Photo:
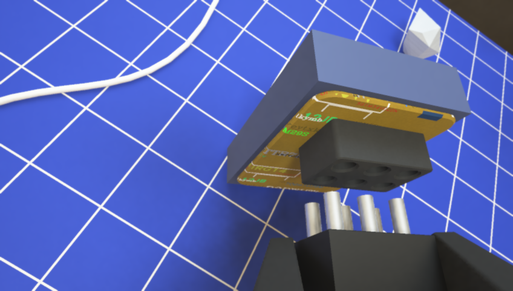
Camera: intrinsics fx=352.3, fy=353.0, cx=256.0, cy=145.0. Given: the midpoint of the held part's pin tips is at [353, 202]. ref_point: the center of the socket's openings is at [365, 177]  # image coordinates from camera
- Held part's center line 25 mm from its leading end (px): [365, 285]
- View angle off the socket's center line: 71 degrees
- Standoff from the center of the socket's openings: 7.8 mm
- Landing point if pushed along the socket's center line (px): [350, 179]
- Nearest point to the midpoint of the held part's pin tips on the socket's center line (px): [369, 200]
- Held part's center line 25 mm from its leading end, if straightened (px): [366, 285]

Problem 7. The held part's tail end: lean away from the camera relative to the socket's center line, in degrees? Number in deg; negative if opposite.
0

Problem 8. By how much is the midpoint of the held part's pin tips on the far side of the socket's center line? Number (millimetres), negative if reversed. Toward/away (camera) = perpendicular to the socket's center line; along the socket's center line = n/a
0.1

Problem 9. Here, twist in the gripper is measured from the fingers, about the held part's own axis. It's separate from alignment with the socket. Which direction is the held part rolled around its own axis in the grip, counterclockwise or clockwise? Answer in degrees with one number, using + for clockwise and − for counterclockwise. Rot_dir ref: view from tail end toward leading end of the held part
23
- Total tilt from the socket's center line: 0 degrees
